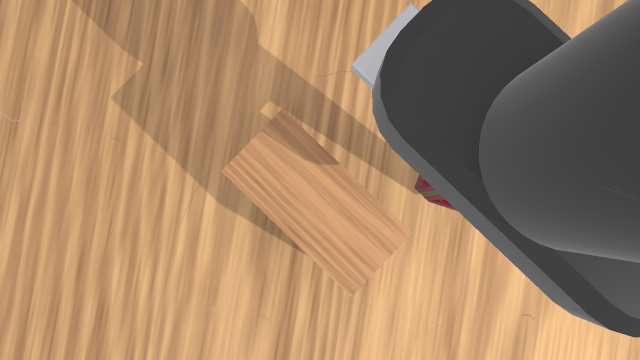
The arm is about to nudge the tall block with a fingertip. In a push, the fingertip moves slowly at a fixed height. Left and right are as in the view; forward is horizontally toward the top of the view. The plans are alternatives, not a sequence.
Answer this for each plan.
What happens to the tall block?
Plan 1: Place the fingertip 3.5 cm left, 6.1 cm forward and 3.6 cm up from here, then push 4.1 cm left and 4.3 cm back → It slides, and turns counterclockwise by about 20° (seen from above).
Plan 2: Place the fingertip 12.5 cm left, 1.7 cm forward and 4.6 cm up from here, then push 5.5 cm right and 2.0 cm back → It slides along with almost no turn.
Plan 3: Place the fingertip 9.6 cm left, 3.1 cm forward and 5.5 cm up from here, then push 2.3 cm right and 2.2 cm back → It slides along with almost no turn.
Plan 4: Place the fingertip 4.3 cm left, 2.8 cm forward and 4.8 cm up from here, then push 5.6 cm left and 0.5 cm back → It slides, and turns counterclockwise by about 25° (seen from above).
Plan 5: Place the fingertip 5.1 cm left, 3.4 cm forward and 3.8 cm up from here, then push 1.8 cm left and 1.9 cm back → It slides, and turns counterclockwise by about 15° (seen from above).
